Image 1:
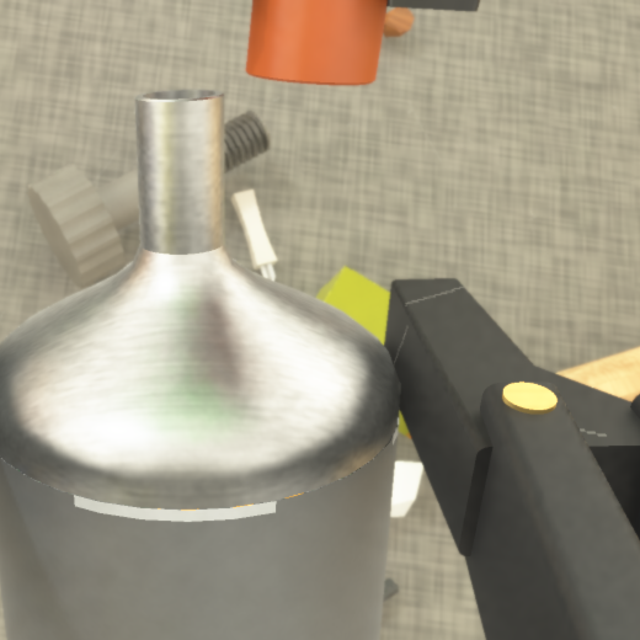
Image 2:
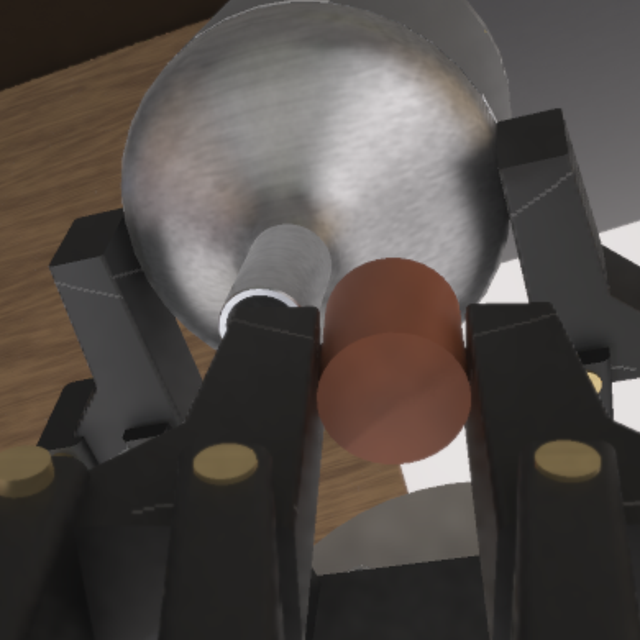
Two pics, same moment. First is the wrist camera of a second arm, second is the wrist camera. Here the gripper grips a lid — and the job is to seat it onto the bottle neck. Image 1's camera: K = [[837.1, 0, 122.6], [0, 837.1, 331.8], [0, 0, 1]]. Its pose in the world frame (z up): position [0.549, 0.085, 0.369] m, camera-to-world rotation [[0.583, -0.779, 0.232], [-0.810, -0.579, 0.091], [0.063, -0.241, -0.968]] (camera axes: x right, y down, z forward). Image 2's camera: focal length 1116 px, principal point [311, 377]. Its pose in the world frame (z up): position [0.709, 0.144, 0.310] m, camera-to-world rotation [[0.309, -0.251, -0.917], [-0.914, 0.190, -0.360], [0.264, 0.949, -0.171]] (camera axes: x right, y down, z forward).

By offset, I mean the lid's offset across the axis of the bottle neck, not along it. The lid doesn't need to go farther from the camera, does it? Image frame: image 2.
Yes, it does.
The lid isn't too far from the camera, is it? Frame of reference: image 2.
No, it isn't.
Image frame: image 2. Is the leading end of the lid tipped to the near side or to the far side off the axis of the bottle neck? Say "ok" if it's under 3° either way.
ok
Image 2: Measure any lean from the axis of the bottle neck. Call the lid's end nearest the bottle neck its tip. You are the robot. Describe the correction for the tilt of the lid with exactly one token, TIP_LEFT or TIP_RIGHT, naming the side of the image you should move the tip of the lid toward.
TIP_RIGHT
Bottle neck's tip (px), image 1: [179, 94]
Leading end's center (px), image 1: [309, 77]
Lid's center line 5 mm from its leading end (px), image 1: [315, 29]
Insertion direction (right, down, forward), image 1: [0.05, 0.93, 0.38]
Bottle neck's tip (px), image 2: [263, 329]
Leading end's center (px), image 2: [392, 318]
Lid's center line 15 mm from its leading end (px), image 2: [393, 390]
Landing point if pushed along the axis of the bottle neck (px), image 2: [393, 312]
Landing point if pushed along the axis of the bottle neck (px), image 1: [308, 90]
